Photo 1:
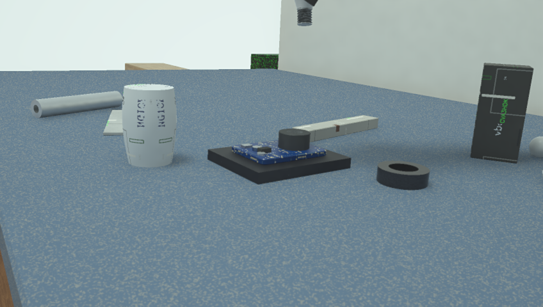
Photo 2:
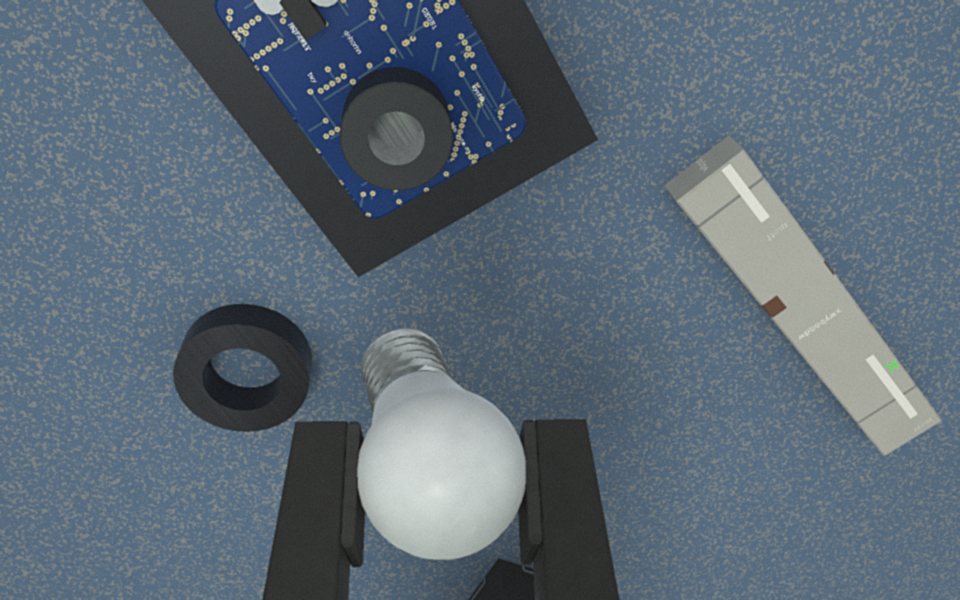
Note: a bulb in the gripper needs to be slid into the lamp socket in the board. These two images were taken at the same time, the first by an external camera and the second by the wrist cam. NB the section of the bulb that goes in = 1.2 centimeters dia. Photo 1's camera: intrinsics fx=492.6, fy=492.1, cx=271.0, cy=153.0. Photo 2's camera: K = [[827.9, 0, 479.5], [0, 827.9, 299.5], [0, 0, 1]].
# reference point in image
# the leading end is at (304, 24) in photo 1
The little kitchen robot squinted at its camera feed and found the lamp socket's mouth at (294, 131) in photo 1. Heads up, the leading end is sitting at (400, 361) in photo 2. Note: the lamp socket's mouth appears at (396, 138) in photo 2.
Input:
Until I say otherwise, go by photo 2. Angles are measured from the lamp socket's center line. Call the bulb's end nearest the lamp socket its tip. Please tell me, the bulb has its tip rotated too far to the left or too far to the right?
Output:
Too far to the left.

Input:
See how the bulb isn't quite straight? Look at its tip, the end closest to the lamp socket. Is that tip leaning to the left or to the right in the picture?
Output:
Left

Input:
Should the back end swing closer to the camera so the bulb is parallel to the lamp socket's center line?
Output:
No

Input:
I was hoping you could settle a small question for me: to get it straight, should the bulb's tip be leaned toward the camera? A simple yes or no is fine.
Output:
Yes

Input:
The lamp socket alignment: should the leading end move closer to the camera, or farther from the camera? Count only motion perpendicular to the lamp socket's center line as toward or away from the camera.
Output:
Closer

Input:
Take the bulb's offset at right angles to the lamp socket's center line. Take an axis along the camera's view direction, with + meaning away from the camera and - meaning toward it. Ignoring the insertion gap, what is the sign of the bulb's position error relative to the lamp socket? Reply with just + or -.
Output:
+
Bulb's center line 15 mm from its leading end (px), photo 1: (304, 5)
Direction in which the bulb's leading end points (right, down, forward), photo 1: [0.01, 1.00, 0.07]
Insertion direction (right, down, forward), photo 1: [-0.04, 0.97, 0.25]
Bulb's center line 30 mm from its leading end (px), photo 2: (452, 500)
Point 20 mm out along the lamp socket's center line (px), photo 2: (397, 171)
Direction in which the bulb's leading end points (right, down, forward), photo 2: [-0.28, -0.46, 0.84]
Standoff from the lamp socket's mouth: 85.0 mm
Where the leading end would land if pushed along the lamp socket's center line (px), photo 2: (397, 151)
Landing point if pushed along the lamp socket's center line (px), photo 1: (298, 131)

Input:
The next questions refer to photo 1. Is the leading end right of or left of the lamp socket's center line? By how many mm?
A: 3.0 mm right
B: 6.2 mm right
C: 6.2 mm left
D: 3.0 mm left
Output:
A
